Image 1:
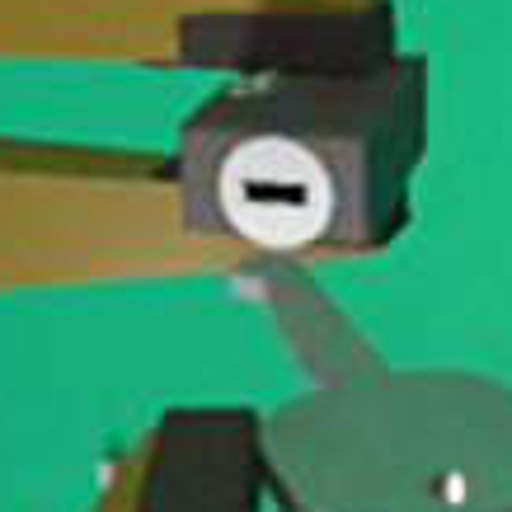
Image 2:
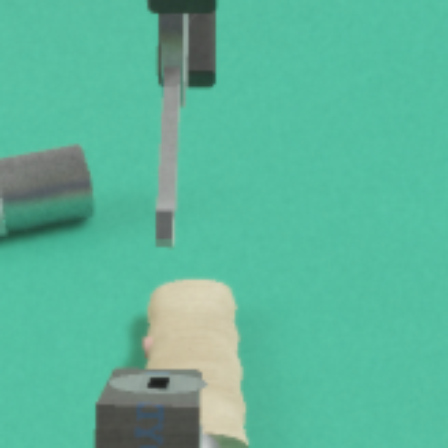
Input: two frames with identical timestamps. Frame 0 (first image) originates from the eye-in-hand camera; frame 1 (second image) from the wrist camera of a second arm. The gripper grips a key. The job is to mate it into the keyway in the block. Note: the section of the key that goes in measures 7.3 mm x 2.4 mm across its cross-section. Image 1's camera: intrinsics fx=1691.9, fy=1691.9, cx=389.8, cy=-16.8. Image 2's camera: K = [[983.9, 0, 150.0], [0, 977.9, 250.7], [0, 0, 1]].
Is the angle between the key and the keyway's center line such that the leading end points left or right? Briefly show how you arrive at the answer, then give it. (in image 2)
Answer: Leading end at (164, 243)
30 mm back along its center line: (172, 79)
If it were straight, that would be at (166, 23)
The difference has a component of 7.3 px right
At about 6.91 px/mm, that's 7.3 / 6.91 = 1.1 mm
Its back end leans asin(1.1 / 30) = 2° that way, so its leading end points left
Answer: Left
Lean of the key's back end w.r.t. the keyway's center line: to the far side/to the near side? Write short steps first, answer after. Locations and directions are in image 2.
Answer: If it were straight, the key would be seen about 87° from end-on
It's seen about 122° from end-on
Its back end leans 122 - 87 = 35° to the far side, so its leading end points to the near side
Answer: Far side
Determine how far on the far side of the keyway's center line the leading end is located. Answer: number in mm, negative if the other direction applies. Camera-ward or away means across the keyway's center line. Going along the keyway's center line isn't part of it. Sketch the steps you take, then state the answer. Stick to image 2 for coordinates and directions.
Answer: Image 2: leading end at (164, 243), keyway at (158, 383)
Image 1: leading end at (255, 265), keyway at (275, 192)
Let g be the gap along the axis, d the offset away from image 2's camera, and s the offset to the right in image 2
s ≈ 0.5 mm
In image 2 it looks 19.2 mm out along the axis: 0.98 g + 0.2 d = 19.2
In image 1 it looks 3.1 mm across the axis (right is positive): 0.76 d + 0.65 s = 3.1
Solving: g = 18.8 mm, d = 3.7 mm
Answer: +3.7
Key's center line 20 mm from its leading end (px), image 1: (321, 347)
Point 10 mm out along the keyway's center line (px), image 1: (248, 226)
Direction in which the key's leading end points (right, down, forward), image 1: [-0.38, -0.24, 0.89]
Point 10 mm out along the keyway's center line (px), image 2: (159, 310)
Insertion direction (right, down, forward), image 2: [-0.01, 1.00, 0.07]
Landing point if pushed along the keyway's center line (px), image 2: (162, 378)
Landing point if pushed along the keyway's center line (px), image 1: (305, 198)
